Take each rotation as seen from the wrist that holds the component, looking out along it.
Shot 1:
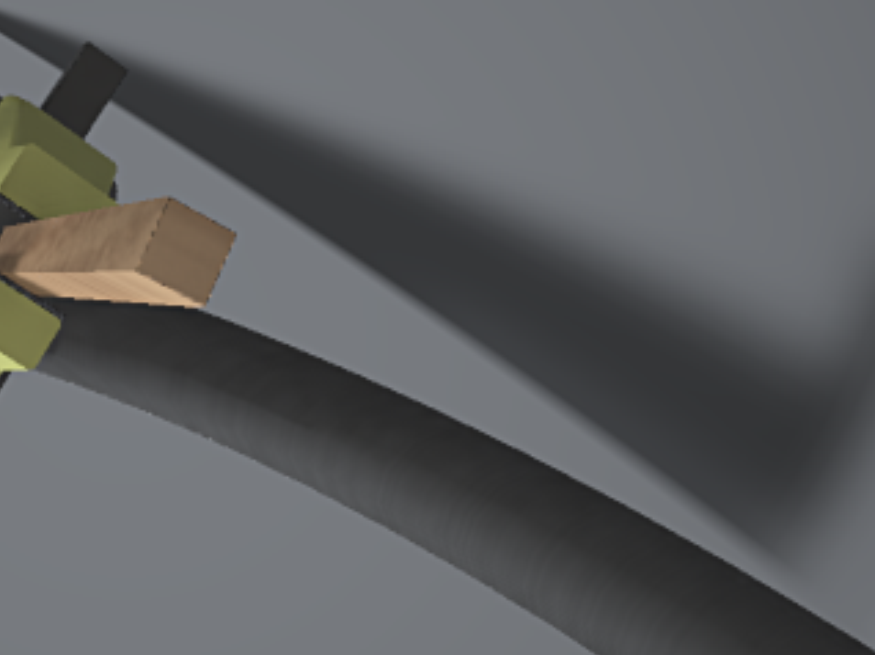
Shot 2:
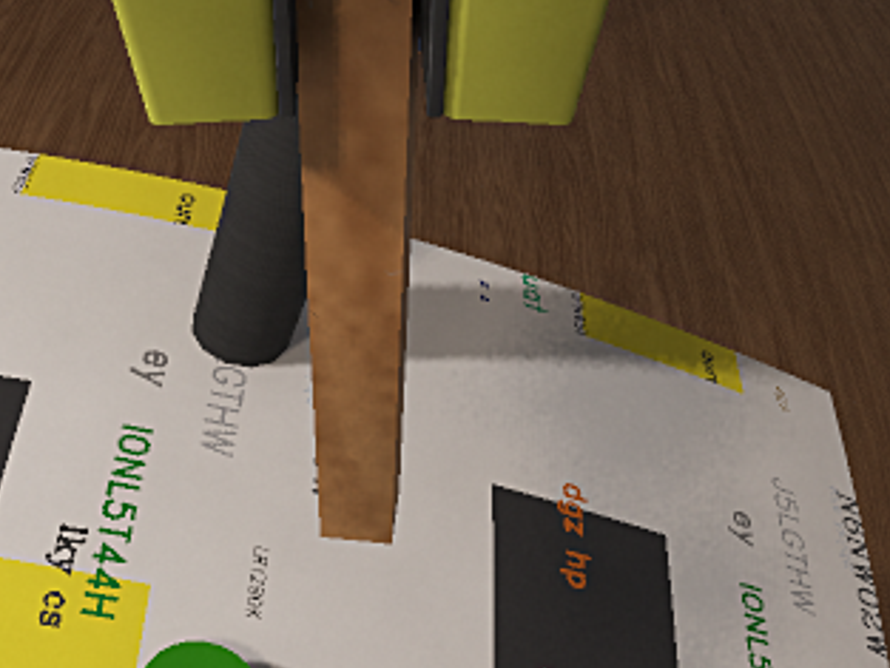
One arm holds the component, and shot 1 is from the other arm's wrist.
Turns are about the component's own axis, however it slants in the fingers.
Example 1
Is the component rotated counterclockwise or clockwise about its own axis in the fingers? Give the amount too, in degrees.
clockwise, 7.3°
